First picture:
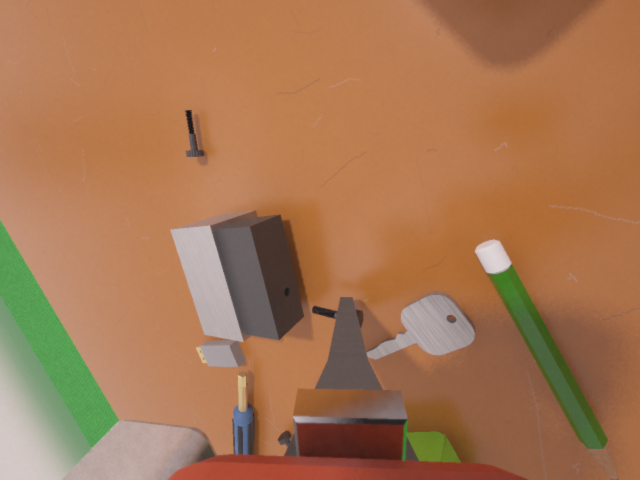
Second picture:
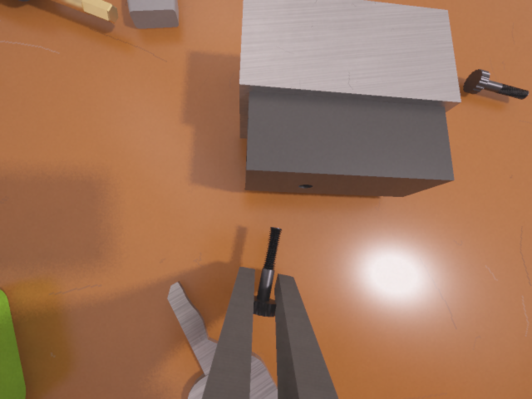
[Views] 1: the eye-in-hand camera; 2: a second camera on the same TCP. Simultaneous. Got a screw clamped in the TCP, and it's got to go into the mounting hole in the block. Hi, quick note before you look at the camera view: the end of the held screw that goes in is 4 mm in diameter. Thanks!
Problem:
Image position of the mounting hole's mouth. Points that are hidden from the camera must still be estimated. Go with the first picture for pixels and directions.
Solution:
[287, 292]
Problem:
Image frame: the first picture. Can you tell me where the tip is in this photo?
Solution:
[313, 309]
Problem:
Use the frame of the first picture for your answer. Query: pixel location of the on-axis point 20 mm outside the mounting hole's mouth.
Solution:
[320, 294]
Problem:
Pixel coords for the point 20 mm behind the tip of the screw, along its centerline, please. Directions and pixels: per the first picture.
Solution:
[350, 318]
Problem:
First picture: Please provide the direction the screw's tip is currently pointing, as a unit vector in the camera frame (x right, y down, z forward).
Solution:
[-0.88, -0.11, 0.47]
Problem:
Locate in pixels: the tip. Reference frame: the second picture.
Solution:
[276, 228]
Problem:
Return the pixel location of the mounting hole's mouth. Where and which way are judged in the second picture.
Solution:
[305, 186]
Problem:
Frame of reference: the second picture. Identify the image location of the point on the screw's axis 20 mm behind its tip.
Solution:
[263, 295]
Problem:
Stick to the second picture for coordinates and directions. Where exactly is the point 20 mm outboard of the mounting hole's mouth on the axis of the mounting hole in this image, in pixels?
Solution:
[306, 250]
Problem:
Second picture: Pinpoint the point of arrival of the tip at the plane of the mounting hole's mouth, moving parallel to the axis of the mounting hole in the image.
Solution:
[276, 185]
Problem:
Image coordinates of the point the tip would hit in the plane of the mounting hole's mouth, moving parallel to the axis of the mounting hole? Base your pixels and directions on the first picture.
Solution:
[292, 307]
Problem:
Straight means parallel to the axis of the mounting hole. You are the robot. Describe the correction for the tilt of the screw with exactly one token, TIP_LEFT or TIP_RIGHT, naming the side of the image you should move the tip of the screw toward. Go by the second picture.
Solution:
TIP_LEFT
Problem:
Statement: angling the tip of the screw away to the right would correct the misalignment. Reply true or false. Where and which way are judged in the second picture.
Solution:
false
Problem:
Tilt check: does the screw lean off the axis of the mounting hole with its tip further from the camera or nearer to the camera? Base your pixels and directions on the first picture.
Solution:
Nearer
